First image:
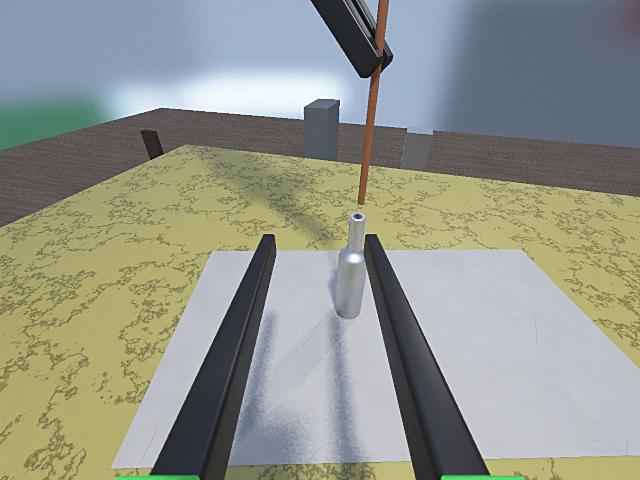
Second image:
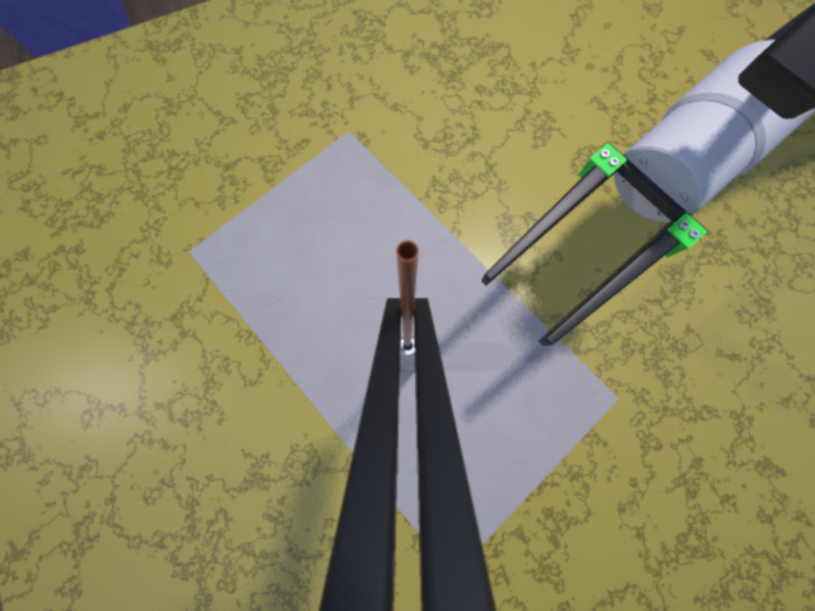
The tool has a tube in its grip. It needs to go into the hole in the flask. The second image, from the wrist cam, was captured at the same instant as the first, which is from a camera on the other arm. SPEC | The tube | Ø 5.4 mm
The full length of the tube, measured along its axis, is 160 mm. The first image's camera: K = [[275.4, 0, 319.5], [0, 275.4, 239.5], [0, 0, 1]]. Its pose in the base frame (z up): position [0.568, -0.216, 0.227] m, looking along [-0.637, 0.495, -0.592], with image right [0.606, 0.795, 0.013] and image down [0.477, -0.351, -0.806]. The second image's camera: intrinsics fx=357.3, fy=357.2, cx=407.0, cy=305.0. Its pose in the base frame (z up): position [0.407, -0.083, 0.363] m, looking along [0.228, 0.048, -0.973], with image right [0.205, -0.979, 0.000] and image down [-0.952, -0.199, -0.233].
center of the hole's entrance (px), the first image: (357, 216)
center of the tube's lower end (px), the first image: (360, 203)
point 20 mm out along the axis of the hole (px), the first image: (360, 193)
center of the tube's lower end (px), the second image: (407, 341)
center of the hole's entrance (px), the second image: (407, 345)
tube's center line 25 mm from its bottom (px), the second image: (407, 336)
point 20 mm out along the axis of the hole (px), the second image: (408, 341)
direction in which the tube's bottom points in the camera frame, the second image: [0.00, 0.23, 0.97]
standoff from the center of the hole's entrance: 12.1 mm
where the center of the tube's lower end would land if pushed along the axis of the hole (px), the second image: (407, 344)
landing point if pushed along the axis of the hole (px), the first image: (359, 216)

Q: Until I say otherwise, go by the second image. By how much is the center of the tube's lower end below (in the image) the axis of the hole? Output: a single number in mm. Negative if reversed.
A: -1.2
